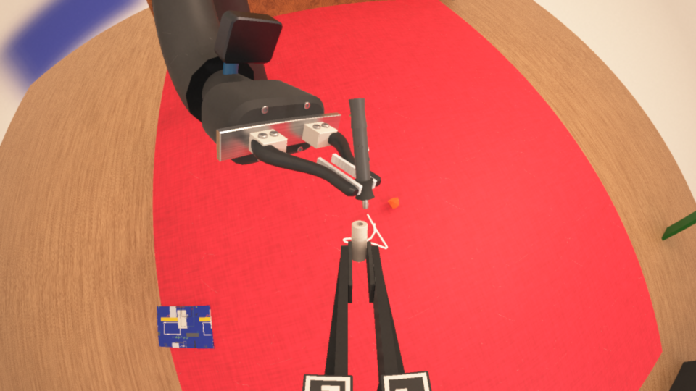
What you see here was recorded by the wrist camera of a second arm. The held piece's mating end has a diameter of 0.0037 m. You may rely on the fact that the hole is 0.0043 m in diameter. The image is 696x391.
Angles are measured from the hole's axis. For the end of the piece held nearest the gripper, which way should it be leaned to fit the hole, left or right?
right
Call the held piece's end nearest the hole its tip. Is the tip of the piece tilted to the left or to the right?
The tip is tilted to the right.
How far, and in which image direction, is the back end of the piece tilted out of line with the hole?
6° to the left
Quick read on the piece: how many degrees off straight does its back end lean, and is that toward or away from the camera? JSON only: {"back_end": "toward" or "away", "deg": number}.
{"back_end": "away", "deg": 5}
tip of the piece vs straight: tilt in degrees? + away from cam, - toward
-5°
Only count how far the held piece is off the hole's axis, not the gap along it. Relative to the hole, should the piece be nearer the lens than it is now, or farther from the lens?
Farther
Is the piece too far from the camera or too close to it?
Too close to the camera, by 2 mm.
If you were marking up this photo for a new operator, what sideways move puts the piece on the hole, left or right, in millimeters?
Left, 3 mm
